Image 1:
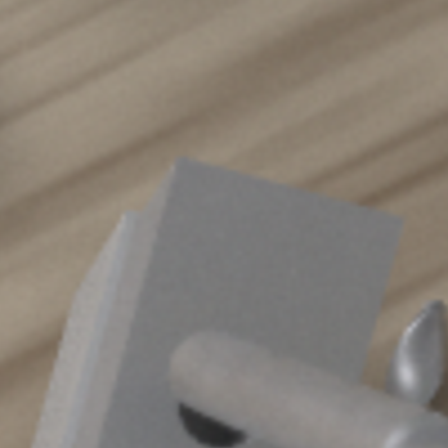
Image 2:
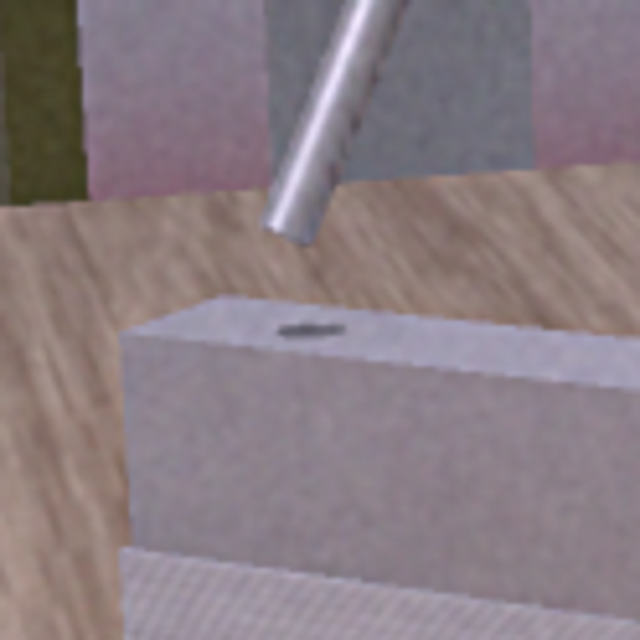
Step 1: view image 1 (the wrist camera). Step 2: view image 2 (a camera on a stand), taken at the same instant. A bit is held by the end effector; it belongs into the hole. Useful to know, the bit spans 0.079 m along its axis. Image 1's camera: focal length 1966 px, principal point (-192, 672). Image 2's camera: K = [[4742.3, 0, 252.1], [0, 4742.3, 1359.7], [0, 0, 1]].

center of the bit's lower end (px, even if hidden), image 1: (201, 368)
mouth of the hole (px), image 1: (222, 404)
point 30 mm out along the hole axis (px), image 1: (294, 352)
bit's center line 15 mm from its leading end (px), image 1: (285, 403)
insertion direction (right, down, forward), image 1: [0.01, 0.00, 1.00]
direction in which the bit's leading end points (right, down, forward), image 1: [-0.29, -0.33, 0.90]
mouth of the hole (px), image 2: (311, 330)
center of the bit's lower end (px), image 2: (283, 238)
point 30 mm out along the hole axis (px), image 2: (300, 85)
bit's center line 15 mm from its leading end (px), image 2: (330, 121)
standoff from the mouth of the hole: 12.3 mm
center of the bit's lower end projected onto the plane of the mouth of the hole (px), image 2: (288, 337)
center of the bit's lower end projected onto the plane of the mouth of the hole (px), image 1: (177, 388)
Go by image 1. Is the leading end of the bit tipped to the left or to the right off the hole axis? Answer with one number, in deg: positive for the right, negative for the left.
-17.6
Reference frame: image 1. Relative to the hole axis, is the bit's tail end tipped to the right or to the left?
right
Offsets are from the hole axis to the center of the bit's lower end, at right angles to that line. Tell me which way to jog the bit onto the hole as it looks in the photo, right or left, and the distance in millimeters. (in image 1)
Right, 4.3 millimeters
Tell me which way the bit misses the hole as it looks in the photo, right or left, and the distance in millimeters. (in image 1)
Left, 4.3 millimeters
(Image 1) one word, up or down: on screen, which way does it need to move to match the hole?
down
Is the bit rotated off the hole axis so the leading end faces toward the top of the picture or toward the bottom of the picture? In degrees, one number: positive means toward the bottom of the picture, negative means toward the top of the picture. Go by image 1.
-19.7
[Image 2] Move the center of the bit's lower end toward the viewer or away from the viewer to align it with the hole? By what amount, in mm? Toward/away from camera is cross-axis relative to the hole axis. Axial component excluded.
away, 3.5 mm
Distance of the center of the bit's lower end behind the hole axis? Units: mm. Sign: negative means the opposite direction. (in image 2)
-3.5
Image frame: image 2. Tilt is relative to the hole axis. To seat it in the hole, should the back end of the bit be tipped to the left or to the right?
left
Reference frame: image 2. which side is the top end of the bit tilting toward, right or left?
right
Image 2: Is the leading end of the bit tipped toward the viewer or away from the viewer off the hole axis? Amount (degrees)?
toward, 10.9°
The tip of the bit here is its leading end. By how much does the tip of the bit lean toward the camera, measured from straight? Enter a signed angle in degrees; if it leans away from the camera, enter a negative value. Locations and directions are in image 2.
10.9°
